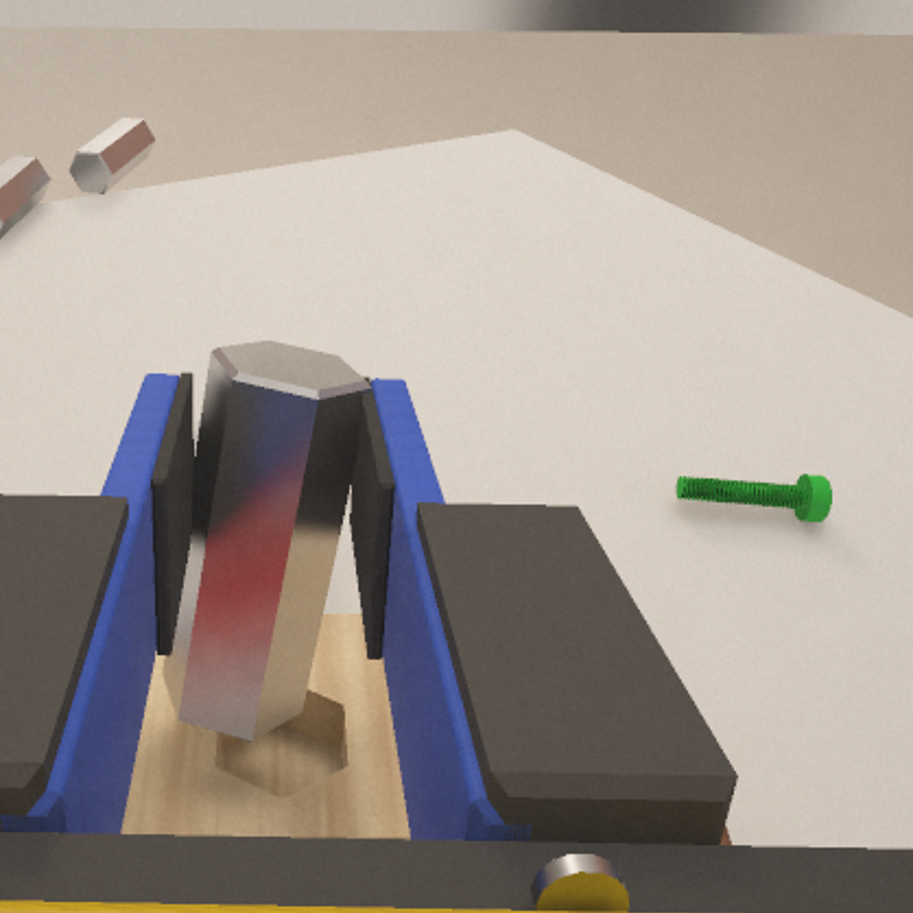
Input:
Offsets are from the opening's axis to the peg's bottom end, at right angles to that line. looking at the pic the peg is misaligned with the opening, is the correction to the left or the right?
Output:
to the right

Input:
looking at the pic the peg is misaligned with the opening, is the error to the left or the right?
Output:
to the left

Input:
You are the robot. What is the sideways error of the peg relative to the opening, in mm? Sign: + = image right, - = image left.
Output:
-7.3 mm

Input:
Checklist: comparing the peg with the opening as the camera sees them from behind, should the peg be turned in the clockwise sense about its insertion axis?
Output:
Yes

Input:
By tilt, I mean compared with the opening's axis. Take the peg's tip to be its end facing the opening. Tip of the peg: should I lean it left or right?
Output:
Right.

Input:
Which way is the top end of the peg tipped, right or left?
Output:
It's tipped right.

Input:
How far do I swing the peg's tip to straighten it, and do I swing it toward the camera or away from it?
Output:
13°, away from the camera
